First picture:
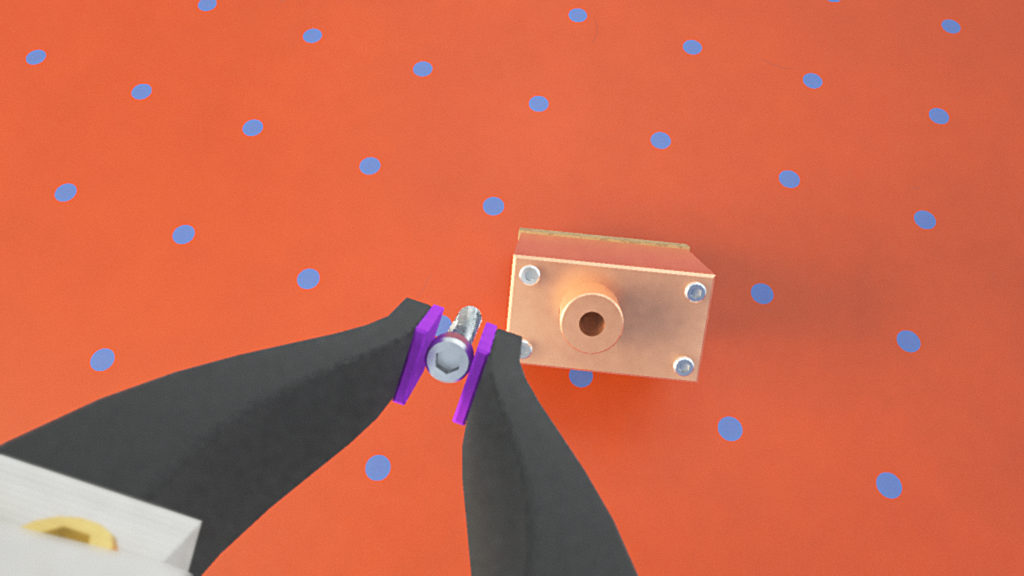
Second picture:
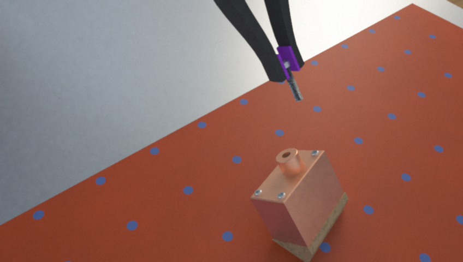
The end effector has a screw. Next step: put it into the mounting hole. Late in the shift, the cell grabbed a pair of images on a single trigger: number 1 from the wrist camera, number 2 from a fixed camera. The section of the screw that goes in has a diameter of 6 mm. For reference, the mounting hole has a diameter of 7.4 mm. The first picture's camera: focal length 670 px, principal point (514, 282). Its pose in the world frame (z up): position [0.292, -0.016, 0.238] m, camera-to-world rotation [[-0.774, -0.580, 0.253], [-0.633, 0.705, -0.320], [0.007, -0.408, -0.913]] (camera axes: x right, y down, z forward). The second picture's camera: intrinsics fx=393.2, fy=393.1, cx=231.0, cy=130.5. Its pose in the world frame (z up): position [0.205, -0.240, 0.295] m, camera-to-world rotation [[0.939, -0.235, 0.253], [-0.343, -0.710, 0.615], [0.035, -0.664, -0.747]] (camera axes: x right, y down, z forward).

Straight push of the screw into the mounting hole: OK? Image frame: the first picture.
No. Shift the screw 31.9 mm right and 6.9 mm away from the camera. Then push it straight in.

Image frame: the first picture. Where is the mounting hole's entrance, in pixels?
(591, 324)

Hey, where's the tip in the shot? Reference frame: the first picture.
(470, 317)

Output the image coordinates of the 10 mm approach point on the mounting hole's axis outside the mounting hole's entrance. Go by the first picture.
(593, 334)

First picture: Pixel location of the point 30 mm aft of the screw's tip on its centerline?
(450, 356)

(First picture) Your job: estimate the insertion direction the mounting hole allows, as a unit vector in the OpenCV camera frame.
[0.06, -0.22, 0.97]

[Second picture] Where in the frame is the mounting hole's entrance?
(286, 154)

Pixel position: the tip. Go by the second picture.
(299, 99)

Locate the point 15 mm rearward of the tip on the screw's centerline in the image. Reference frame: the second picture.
(292, 82)

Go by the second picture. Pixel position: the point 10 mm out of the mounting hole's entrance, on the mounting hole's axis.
(280, 144)

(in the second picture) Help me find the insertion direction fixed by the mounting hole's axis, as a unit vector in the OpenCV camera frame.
[0.45, 0.81, 0.37]

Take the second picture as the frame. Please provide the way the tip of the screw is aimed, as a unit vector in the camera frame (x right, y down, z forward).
[0.44, 0.82, 0.38]

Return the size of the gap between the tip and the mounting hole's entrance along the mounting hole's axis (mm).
29.1 mm

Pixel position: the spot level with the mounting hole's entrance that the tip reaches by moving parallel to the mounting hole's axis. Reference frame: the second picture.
(313, 130)

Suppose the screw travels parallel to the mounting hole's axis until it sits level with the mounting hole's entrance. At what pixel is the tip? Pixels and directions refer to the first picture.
(482, 289)
